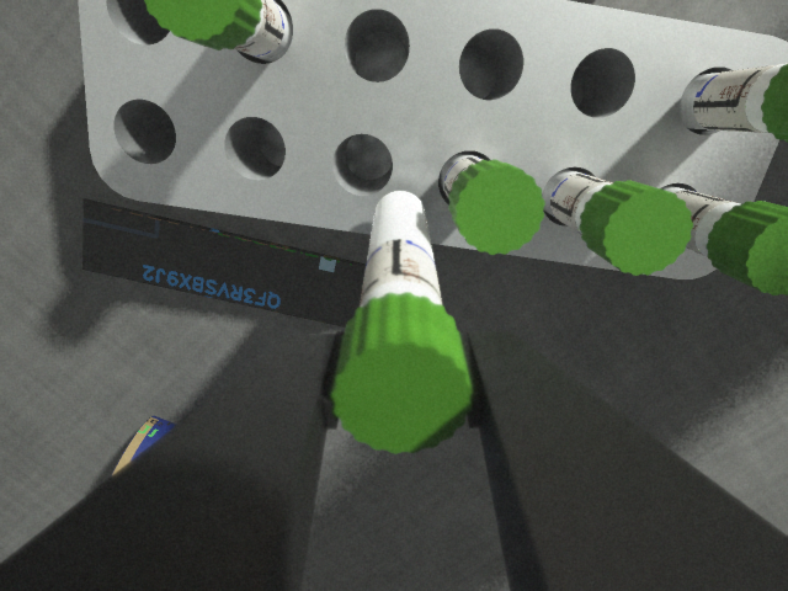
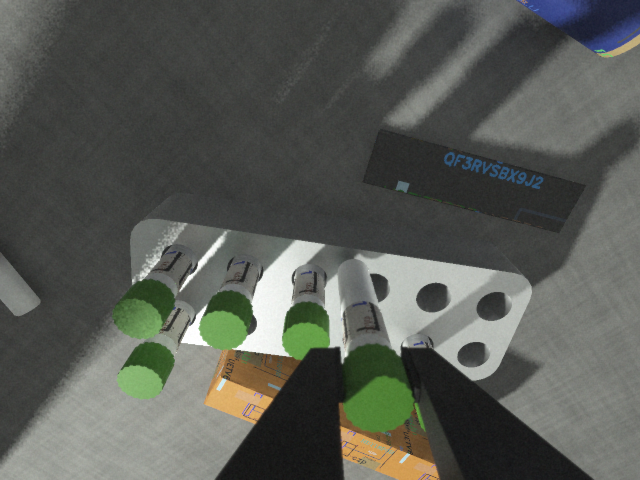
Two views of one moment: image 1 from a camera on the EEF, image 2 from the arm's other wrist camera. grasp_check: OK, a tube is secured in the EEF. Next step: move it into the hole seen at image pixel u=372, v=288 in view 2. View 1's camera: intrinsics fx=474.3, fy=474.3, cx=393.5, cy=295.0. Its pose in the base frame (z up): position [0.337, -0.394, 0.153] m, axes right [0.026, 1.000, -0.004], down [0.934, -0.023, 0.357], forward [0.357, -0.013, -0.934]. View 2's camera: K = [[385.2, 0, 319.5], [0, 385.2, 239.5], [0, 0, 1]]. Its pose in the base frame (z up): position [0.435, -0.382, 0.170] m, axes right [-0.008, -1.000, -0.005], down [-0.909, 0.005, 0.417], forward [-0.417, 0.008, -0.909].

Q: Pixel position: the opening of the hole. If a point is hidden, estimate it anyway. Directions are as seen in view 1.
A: [362, 165]
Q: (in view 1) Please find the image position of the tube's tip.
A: [399, 215]
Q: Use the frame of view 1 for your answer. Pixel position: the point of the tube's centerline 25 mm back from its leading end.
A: [400, 252]
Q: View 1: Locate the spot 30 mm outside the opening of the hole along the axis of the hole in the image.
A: [352, 181]
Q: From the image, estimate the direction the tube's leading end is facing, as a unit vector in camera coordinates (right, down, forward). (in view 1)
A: [0.01, -0.44, 0.90]
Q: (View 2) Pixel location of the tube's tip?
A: [352, 272]
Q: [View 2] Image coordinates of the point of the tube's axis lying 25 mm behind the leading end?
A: [359, 304]
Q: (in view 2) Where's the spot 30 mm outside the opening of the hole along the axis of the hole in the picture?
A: [382, 335]
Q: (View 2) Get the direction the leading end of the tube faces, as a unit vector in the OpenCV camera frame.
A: [0.00, -0.33, 0.94]
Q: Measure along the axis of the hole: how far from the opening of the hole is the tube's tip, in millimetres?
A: 6 mm
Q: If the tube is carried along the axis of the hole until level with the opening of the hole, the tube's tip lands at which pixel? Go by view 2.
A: [351, 265]
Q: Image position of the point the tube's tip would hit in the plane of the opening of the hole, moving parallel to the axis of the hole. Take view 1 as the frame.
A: [399, 210]
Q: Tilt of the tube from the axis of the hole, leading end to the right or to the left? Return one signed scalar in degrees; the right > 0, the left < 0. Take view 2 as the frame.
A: -1
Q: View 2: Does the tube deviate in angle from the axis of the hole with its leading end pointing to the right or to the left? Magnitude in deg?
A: 1° left
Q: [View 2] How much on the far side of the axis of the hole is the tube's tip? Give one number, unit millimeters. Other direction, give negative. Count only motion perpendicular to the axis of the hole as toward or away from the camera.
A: -13
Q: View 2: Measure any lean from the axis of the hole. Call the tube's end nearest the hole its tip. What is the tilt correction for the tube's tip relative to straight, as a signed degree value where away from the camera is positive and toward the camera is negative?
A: -5°
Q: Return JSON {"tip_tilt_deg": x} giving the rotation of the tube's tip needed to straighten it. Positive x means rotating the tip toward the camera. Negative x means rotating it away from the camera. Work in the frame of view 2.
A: {"tip_tilt_deg": 5}
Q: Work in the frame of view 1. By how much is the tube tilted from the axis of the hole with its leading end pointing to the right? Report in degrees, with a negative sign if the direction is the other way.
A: 0
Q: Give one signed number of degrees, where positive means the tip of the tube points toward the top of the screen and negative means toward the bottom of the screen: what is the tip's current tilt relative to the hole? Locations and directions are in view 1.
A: 5
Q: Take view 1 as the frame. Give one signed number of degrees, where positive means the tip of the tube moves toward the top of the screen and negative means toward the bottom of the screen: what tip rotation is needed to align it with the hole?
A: -5
